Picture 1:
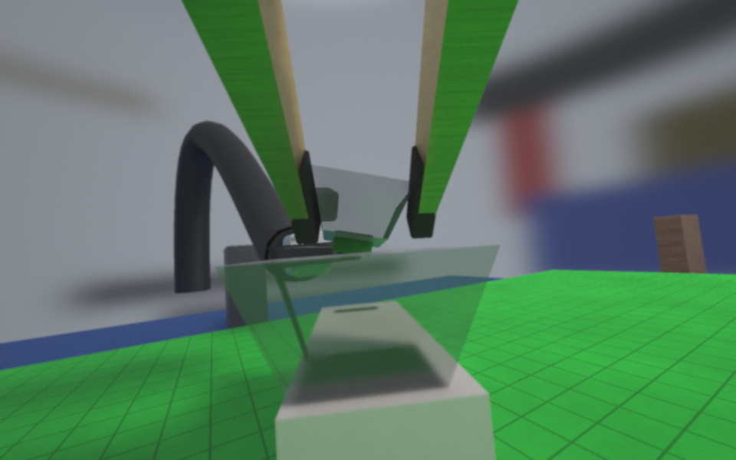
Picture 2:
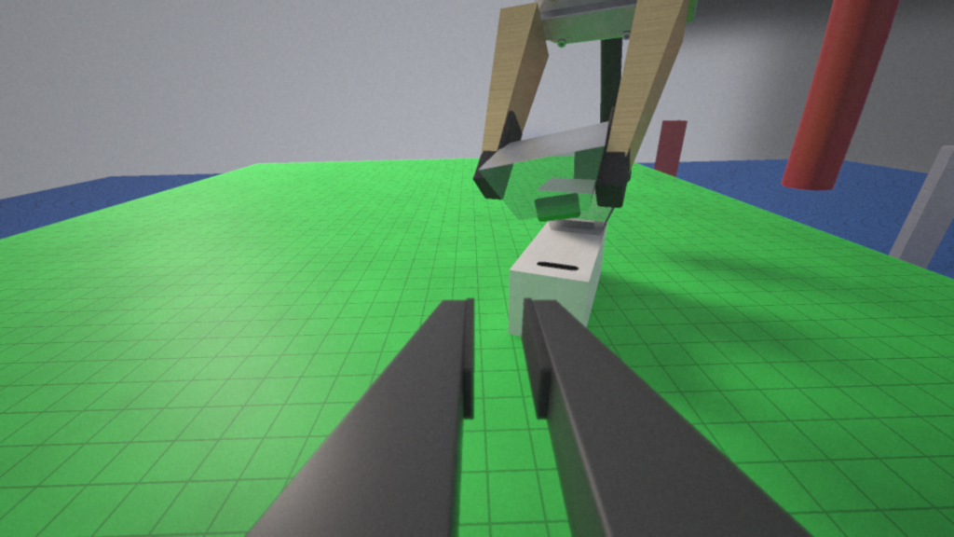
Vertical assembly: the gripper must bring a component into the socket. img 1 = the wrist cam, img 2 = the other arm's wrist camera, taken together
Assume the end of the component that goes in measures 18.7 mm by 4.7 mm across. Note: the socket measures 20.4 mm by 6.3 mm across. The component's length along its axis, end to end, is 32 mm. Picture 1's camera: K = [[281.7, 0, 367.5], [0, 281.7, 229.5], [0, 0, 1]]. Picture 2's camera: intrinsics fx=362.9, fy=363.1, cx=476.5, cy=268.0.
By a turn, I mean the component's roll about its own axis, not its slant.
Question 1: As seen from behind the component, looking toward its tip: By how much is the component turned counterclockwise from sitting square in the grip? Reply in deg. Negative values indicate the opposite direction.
7.7

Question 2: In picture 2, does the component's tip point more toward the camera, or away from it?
away

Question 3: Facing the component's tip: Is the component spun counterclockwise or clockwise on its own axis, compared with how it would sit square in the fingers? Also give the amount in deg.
clockwise, 7.7 deg

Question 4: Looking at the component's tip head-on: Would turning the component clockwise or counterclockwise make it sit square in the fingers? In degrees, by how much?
counterclockwise, 7.7 deg
